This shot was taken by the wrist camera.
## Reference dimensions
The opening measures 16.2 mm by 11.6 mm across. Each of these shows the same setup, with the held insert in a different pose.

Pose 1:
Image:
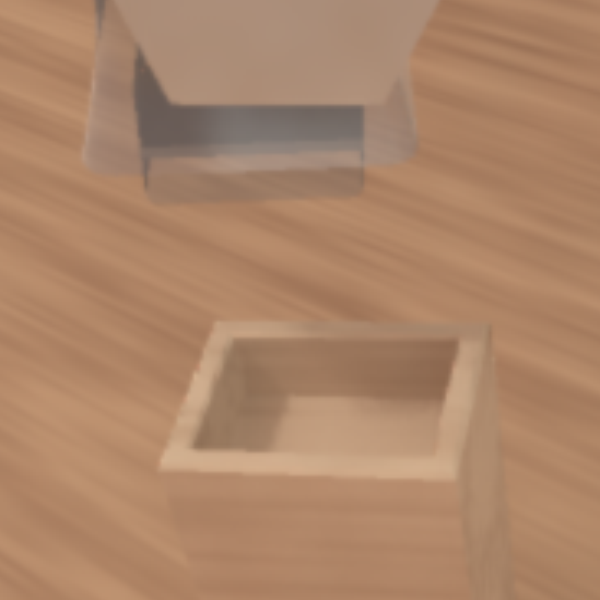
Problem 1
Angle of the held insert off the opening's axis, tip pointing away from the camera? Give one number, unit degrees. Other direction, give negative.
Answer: +3

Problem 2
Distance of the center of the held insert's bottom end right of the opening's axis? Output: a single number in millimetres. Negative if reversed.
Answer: -2

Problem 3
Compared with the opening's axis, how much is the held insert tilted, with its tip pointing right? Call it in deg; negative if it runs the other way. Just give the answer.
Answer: -7
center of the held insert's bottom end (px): [255, 160]
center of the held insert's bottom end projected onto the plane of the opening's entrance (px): [281, 280]

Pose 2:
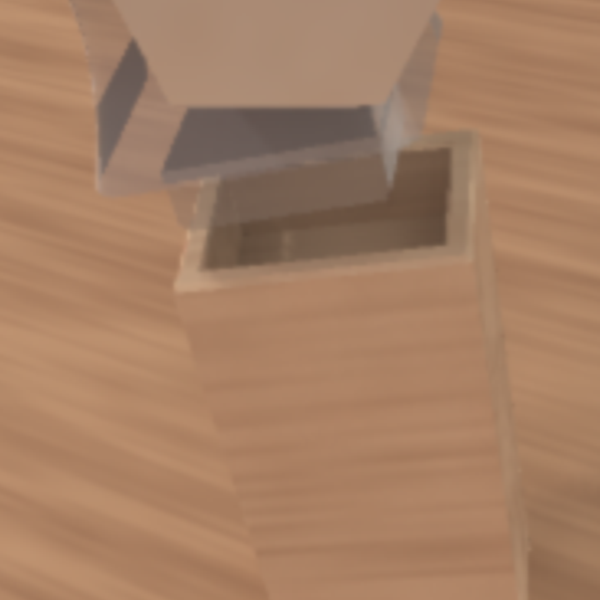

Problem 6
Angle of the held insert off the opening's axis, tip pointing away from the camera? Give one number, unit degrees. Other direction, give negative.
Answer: -6

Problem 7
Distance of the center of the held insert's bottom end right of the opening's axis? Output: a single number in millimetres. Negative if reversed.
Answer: -2

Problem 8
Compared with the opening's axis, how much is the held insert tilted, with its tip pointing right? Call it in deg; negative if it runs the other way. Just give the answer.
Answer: +2
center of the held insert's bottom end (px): [295, 180]
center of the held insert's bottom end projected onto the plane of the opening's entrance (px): [302, 211]

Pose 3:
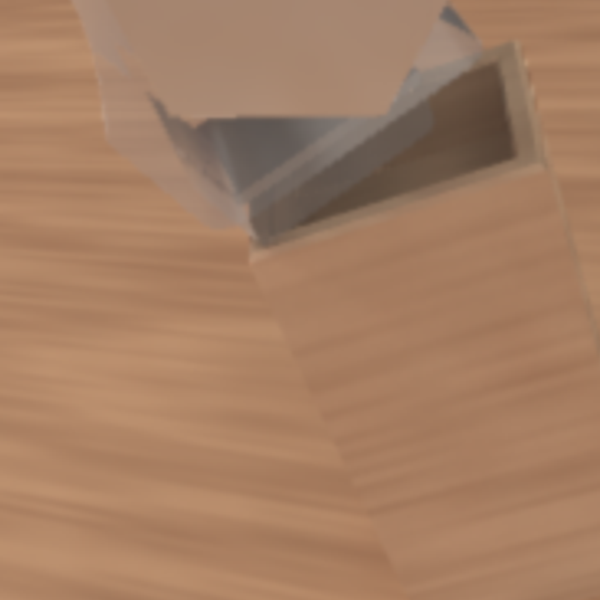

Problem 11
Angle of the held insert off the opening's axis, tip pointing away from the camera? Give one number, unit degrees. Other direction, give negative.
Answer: 0

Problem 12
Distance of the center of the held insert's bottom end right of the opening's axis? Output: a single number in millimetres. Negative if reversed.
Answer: -5

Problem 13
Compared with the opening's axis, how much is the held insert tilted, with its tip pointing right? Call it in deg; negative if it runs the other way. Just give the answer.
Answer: 0
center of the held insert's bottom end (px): [314, 164]
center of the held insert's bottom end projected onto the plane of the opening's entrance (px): [315, 166]

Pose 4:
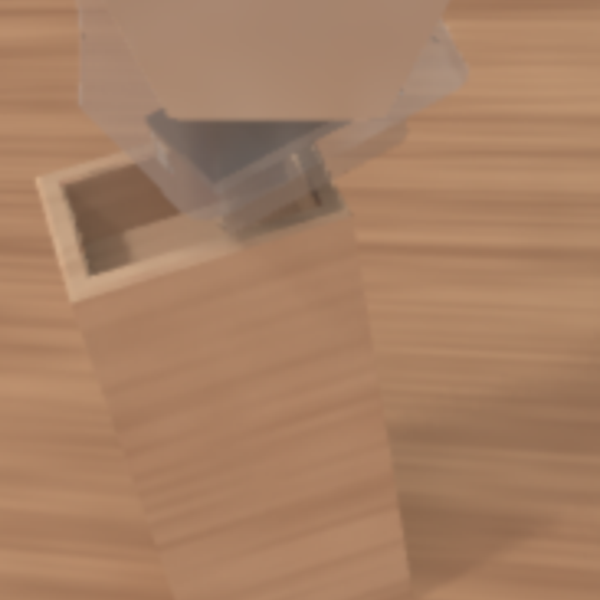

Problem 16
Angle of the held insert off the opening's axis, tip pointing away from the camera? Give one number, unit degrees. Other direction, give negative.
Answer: +2

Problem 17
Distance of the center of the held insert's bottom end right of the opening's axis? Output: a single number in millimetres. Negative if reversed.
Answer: +7

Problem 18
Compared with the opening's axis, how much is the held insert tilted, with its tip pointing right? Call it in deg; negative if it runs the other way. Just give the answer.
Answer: +2
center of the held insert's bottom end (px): [283, 157]
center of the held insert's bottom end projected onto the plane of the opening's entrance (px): [289, 185]

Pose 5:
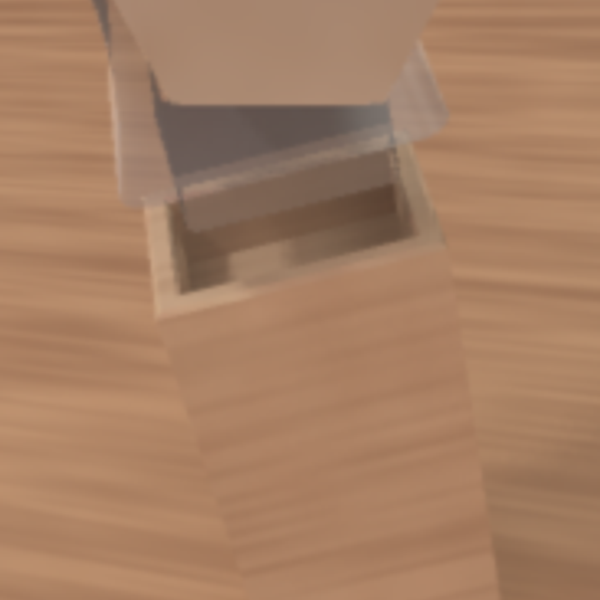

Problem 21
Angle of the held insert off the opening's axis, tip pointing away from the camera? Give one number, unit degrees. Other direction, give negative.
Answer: 0

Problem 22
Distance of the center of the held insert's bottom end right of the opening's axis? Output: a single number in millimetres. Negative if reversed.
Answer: +1

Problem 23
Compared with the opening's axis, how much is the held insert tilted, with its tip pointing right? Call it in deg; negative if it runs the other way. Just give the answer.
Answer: 0
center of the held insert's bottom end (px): [286, 171]
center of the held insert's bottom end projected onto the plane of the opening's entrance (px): [297, 218]

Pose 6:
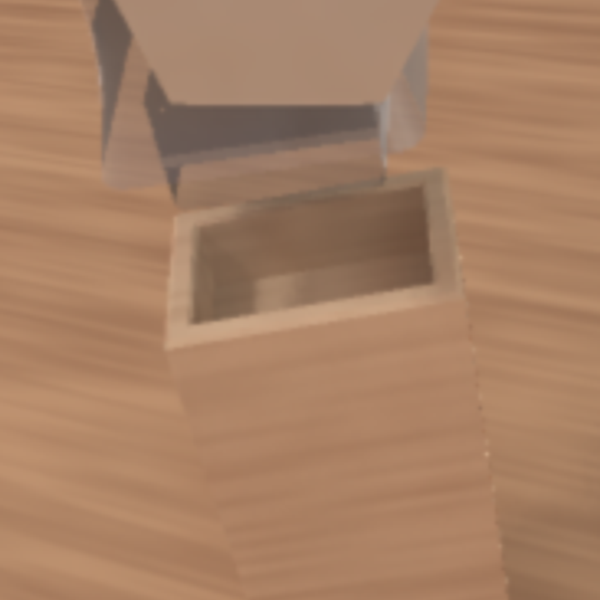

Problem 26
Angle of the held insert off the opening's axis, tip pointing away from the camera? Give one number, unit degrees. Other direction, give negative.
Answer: +3

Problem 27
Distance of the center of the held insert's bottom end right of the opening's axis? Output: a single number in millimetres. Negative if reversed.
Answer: 0
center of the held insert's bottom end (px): [285, 156]
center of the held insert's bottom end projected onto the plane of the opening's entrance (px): [297, 209]

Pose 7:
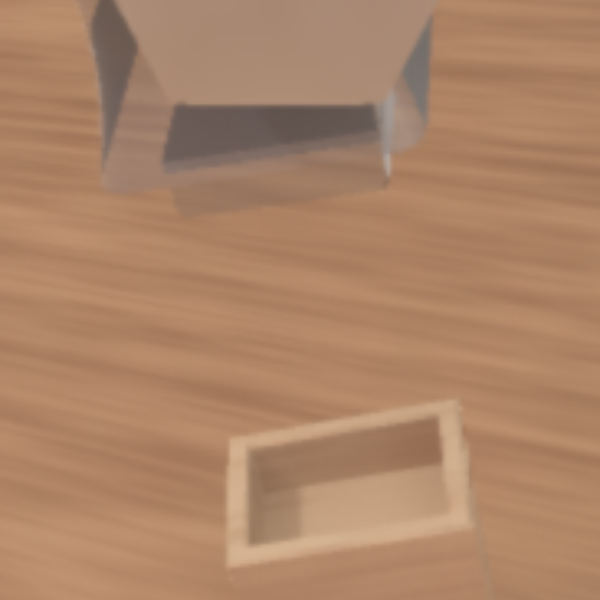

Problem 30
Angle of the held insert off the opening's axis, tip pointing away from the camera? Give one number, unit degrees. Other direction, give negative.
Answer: 0

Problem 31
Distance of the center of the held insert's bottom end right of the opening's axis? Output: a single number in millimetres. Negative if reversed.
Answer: +2

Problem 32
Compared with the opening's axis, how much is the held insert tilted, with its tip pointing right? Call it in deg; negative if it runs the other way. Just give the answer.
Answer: 0
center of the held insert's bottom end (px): [289, 164]
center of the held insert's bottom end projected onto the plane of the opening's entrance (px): [367, 469]

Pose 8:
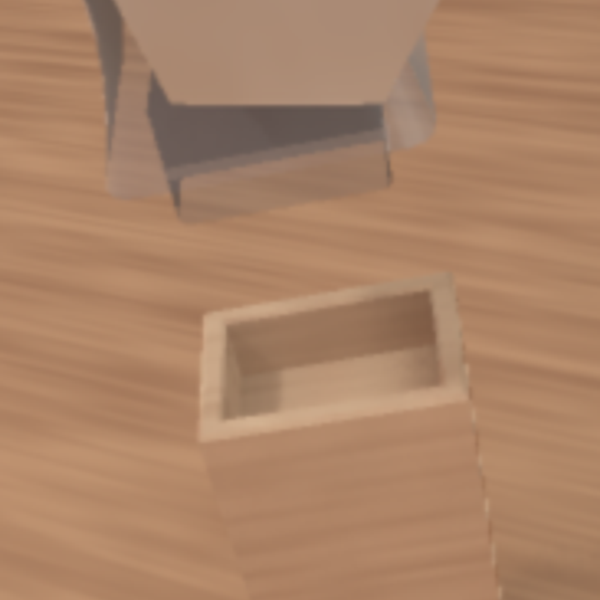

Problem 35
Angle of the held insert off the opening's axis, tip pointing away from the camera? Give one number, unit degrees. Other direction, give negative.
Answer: 0

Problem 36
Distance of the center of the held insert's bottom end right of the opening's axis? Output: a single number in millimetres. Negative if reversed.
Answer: 0

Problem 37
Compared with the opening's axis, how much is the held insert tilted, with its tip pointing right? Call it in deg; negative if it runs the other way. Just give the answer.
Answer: 0
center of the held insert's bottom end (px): [286, 168]
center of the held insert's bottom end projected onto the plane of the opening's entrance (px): [328, 351]
